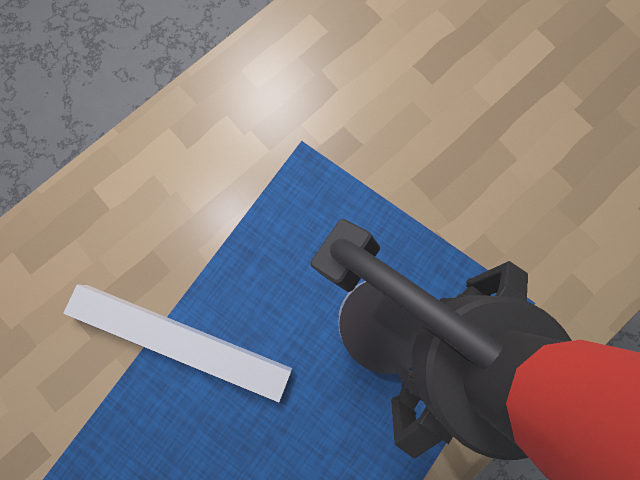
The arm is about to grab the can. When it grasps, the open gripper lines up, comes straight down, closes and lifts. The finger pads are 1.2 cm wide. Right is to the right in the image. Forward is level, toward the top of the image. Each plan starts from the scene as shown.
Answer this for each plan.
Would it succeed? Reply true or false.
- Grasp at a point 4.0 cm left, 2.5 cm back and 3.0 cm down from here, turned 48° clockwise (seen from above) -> false
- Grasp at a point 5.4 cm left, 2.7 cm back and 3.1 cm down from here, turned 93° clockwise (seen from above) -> false
